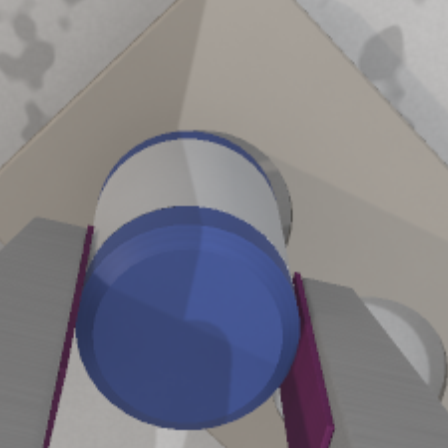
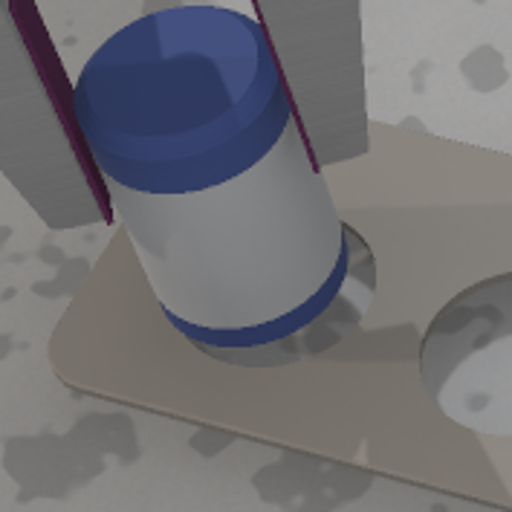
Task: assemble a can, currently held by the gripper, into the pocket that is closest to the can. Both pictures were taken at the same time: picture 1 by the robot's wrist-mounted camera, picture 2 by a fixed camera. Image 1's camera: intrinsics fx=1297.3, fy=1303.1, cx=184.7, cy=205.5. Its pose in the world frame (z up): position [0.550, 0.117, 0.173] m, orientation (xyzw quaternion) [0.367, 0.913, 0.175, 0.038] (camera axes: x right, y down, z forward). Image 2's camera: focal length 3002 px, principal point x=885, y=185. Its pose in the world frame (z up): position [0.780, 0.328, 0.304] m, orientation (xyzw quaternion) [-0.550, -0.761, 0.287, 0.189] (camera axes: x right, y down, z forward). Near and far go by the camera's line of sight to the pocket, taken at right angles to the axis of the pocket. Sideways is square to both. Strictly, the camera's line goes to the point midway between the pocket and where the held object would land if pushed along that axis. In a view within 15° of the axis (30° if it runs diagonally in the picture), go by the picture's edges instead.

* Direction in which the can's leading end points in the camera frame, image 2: [0.09, 0.64, 0.77]
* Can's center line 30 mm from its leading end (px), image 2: x=194, y=125
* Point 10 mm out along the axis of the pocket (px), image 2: x=260, y=236
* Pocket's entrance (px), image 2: x=275, y=286
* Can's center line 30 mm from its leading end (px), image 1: x=187, y=301

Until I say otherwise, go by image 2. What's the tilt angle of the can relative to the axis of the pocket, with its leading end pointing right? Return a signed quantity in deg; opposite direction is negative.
3
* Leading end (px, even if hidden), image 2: x=257, y=279
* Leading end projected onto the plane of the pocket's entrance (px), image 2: x=258, y=283

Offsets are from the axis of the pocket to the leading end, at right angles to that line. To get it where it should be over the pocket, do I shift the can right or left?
right

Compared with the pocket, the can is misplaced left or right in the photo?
Left
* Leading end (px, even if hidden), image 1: x=187, y=213
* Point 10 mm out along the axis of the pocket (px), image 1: x=204, y=248

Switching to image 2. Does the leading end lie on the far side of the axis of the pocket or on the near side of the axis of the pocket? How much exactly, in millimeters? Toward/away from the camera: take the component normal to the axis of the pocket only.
Far side, 1.2 mm
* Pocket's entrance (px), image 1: x=199, y=220
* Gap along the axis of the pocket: 0.8 mm
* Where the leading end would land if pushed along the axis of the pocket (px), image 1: x=186, y=211
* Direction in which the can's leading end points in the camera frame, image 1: [0.00, -0.33, 0.94]

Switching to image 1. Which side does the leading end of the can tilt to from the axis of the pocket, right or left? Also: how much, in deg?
Right, 3°

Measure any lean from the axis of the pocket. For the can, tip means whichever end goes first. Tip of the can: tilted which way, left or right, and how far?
3° to the right
